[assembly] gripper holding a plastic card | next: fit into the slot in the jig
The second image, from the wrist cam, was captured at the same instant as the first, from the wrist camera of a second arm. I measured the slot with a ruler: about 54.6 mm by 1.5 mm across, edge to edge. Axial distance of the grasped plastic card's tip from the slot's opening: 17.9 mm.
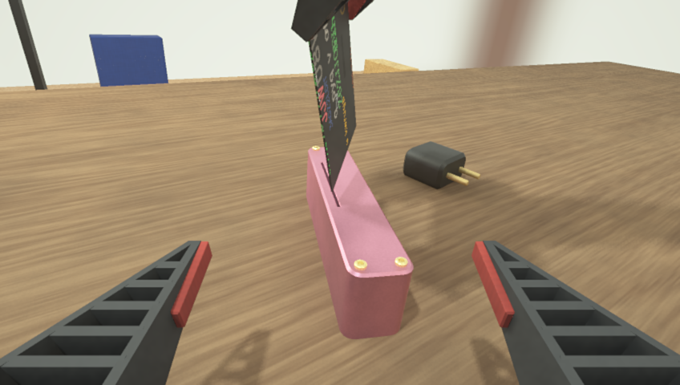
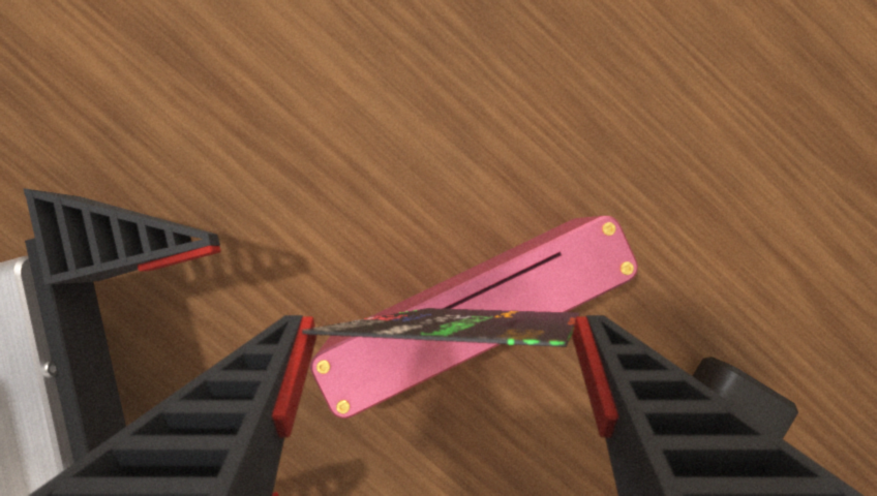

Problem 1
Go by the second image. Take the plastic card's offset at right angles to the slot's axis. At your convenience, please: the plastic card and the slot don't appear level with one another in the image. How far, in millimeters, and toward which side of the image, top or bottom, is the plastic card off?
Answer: Toward the bottom, 7.8 mm

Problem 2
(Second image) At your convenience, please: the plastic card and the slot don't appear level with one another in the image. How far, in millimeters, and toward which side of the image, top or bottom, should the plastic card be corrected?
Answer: Toward the top, 7.8 mm

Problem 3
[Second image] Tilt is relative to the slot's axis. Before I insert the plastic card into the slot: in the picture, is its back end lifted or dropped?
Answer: Lifted

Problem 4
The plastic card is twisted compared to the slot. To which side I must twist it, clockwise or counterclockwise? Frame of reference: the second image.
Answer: Counterclockwise

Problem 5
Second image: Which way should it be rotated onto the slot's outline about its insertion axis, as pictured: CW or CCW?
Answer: CCW

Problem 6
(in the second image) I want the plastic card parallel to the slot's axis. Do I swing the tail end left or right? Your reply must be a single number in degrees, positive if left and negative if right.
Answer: -20

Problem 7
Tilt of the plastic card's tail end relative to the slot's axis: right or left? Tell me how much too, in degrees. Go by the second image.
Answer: Left, 20 degrees
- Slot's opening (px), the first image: (329, 181)
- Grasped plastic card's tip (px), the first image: (344, 156)
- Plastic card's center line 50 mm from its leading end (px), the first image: (335, 69)
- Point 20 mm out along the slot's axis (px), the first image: (332, 148)
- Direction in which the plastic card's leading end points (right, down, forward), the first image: [0.09, 0.69, 0.72]
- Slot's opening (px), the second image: (497, 284)
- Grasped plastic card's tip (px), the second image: (500, 311)
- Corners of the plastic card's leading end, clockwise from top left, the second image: (431, 308), (575, 312), (575, 315), (431, 310)
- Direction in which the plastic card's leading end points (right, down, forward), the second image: [0.28, 0.06, 0.96]
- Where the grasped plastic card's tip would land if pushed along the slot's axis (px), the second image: (492, 304)
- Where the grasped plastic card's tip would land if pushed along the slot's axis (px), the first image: (342, 185)

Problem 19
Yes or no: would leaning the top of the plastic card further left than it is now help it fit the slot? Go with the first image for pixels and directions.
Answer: no
